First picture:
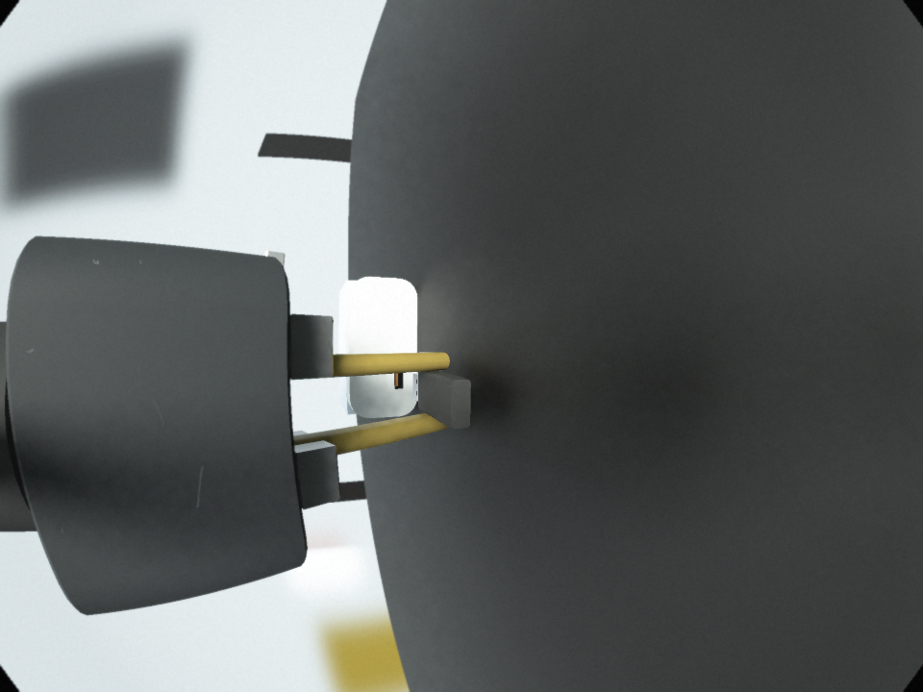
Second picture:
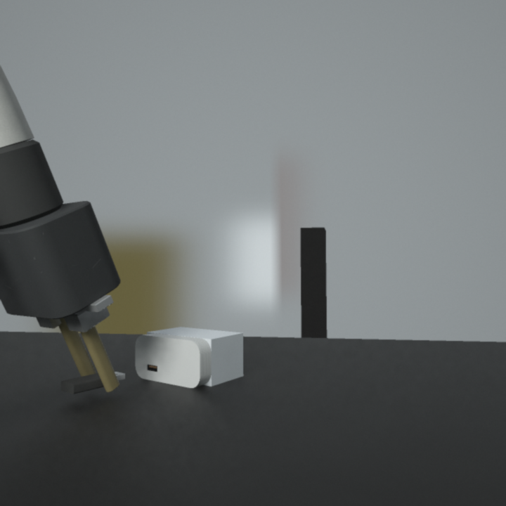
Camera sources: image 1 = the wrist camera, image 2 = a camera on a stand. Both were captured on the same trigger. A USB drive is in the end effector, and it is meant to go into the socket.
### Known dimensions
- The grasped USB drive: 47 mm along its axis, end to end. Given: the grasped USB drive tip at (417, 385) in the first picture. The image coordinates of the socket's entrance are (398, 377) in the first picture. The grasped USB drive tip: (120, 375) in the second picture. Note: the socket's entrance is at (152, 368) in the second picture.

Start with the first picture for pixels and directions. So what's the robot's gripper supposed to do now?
Shift the USB drive 0.8 mm up in the image. Then guide it straight in.
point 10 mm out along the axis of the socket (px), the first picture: (403, 379)
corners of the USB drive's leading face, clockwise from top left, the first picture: (412, 372), (422, 372), (422, 398), (412, 398)
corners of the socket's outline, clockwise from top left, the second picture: (147, 364), (157, 366), (157, 372), (147, 370)
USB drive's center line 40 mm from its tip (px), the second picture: (75, 385)
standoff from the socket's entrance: 33.0 mm
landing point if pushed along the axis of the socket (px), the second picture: (151, 367)
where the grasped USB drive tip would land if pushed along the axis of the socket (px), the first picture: (398, 379)
